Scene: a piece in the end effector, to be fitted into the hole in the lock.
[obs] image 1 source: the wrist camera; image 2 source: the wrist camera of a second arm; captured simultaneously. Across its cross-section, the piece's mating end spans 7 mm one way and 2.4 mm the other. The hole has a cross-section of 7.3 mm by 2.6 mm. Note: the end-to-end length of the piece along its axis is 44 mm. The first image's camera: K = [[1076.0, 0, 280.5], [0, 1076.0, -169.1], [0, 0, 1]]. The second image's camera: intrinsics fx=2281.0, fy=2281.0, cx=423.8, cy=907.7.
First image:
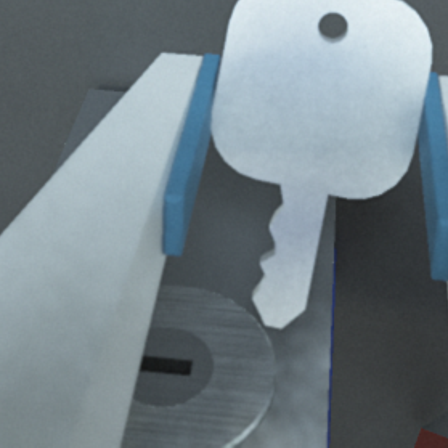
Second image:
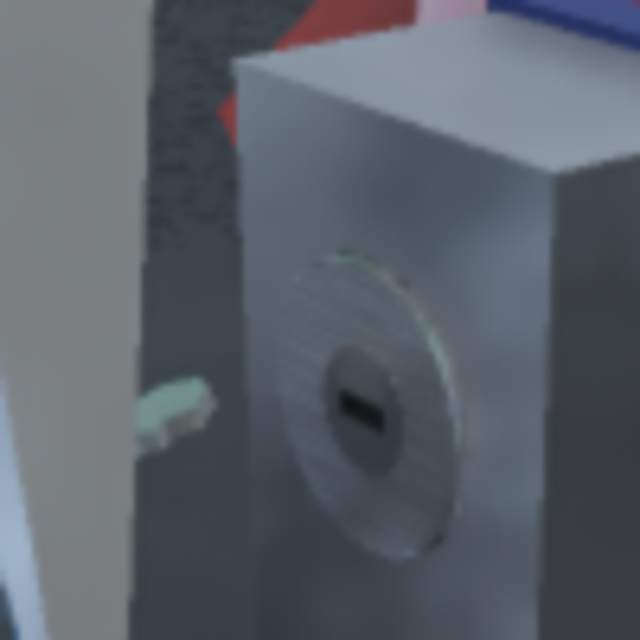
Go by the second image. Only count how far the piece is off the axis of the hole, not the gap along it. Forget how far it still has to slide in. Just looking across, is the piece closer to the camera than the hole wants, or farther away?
farther away
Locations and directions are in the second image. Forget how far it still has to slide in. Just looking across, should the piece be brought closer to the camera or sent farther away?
closer
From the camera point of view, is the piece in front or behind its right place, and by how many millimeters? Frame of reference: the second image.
Behind, 13 mm
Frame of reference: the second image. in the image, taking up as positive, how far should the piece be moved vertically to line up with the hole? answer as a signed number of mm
-6 mm
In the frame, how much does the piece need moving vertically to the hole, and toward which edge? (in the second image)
6 mm, toward the bottom edge
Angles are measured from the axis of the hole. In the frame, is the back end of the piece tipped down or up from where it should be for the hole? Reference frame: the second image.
down
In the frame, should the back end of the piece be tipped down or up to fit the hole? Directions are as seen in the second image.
up
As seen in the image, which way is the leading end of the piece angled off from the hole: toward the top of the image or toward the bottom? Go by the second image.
top
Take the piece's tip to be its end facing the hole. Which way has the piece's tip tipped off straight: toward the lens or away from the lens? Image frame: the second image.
Toward the lens, by 15.9°.
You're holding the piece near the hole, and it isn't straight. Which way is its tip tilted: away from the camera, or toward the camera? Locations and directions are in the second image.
toward
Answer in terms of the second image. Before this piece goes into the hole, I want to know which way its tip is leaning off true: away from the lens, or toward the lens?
Toward the lens
